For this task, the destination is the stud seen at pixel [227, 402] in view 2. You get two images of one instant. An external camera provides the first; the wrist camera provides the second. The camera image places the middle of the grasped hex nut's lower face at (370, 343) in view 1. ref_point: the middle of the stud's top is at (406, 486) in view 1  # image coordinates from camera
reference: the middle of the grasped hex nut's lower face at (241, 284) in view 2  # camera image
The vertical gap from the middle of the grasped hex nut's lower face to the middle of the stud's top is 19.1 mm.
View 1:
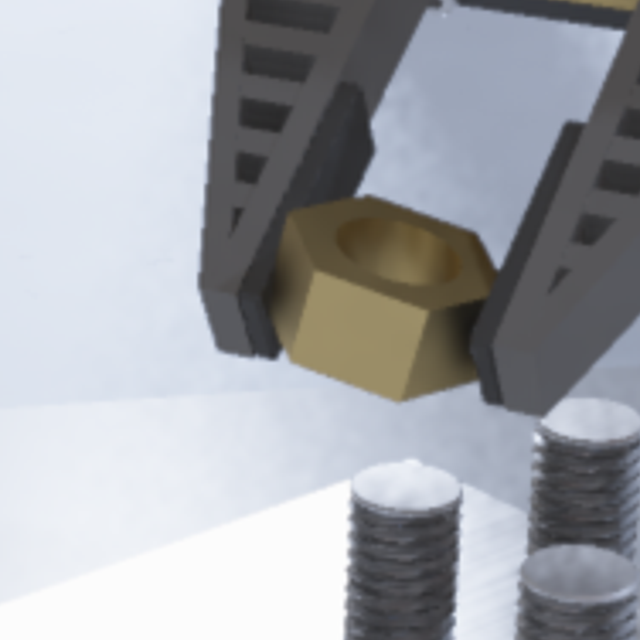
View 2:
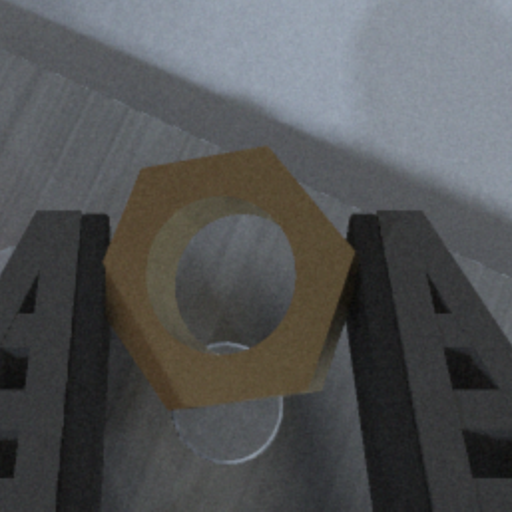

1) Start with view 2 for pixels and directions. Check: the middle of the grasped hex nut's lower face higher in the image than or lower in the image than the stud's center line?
Higher
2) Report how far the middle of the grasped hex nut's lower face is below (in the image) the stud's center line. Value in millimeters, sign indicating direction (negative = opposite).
-10
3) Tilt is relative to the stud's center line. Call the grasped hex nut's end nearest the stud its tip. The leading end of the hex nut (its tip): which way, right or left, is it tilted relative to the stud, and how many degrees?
Right, 13°
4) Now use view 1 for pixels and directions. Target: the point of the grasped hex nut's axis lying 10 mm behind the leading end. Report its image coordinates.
(398, 252)
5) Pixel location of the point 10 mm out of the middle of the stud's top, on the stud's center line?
(411, 394)
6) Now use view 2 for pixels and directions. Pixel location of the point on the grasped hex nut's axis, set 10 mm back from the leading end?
(220, 273)
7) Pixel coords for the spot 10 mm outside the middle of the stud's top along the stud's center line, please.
(231, 404)
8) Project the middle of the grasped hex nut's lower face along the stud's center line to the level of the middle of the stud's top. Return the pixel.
(231, 298)
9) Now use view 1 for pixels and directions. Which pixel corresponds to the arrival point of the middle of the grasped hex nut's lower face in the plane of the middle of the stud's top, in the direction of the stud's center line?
(362, 523)
